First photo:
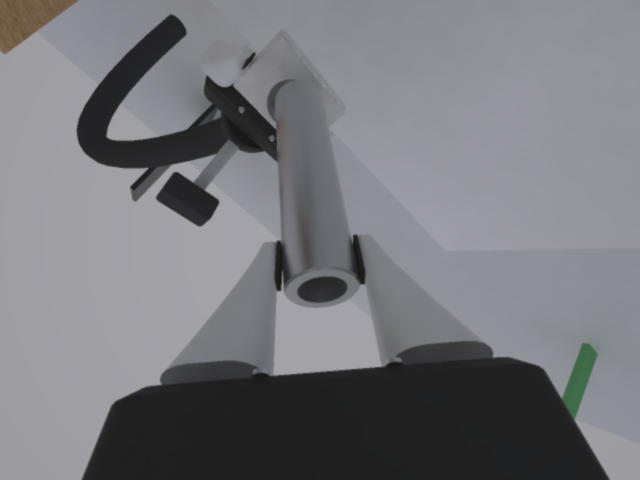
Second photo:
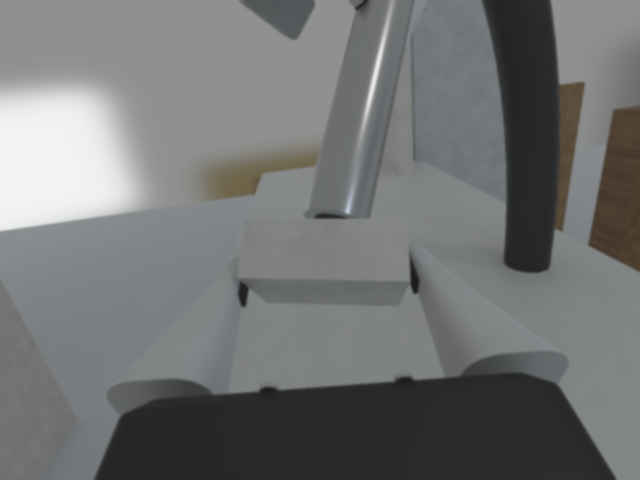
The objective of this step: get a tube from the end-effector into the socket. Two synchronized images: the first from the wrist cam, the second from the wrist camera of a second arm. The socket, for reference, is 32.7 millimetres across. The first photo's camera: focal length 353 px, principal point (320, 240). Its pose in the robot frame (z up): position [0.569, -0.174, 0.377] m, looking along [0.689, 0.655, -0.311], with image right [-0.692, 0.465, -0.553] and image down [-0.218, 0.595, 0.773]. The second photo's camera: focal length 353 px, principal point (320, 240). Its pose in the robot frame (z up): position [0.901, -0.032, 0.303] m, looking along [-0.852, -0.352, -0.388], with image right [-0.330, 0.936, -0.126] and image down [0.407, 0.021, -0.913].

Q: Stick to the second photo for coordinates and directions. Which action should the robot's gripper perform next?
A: Tilt the tube's back end 10 degrees left and 7 degrees away from the camera, pivoting on its leading end. Shift the tube 0.7 mm left and 7.0 mm towards the camera. Then guide it straight in.
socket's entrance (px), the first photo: (291, 104)
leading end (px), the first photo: (299, 103)
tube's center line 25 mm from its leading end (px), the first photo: (302, 125)
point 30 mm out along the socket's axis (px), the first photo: (290, 121)
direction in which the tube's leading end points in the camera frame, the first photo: [-0.10, -0.78, 0.62]
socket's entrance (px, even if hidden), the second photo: (333, 237)
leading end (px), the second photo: (335, 221)
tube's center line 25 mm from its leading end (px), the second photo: (346, 173)
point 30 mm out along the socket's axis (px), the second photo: (335, 178)
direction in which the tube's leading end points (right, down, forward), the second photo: [-0.23, 0.94, -0.25]
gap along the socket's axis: 10.8 mm
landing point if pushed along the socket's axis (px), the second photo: (334, 243)
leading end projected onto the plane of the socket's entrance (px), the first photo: (299, 97)
